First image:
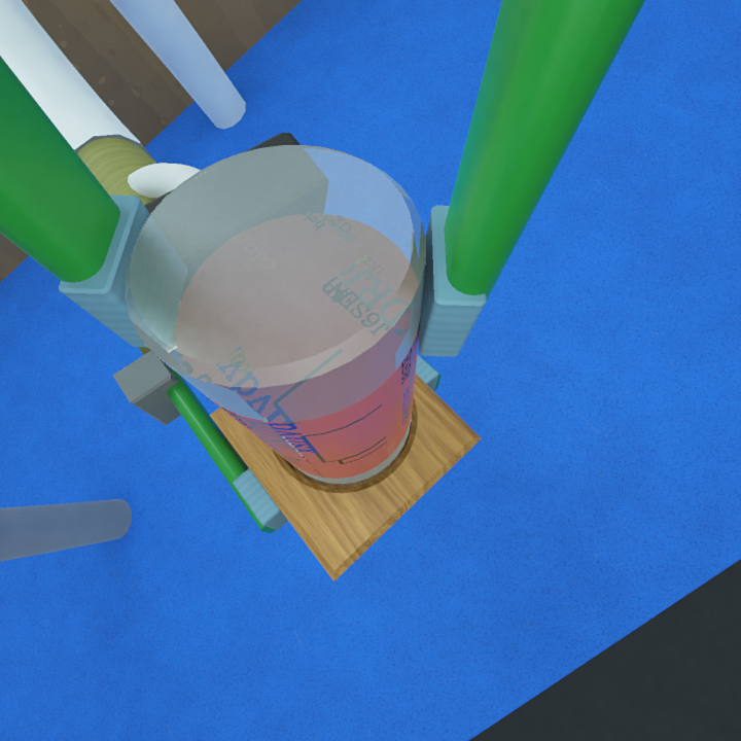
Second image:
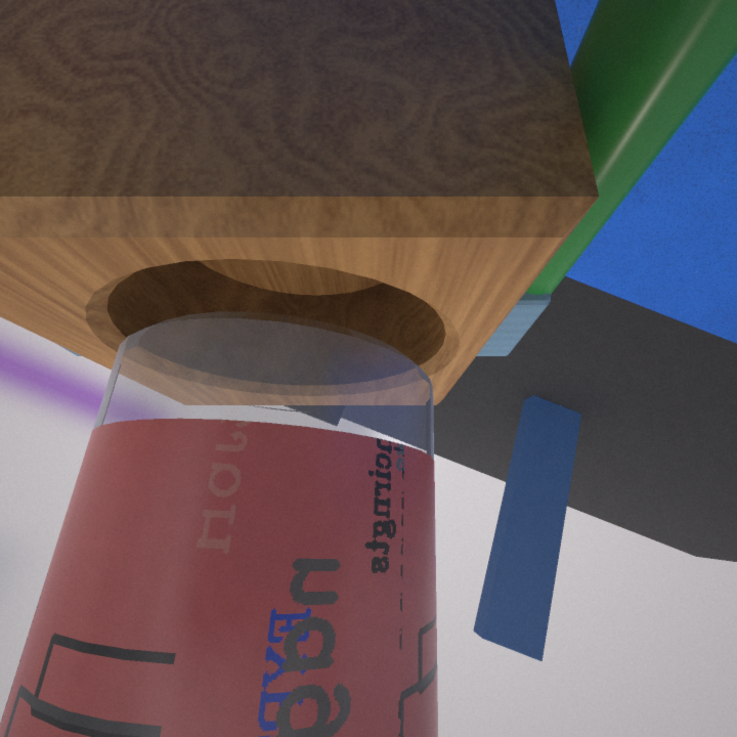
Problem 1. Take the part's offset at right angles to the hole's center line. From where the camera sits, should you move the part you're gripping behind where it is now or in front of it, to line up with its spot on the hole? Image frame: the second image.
In front
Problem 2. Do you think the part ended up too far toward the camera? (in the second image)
No
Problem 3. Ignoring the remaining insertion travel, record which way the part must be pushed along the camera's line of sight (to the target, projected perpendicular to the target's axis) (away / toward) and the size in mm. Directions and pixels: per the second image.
Toward, 2 mm
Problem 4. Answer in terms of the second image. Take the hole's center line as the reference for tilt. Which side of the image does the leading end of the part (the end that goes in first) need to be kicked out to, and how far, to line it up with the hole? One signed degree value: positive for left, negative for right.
3°
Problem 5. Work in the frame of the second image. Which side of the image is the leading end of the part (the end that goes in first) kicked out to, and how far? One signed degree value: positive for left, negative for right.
-3°
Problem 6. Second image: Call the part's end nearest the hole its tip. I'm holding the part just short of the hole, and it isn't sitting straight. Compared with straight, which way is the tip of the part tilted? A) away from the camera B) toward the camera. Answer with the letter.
A
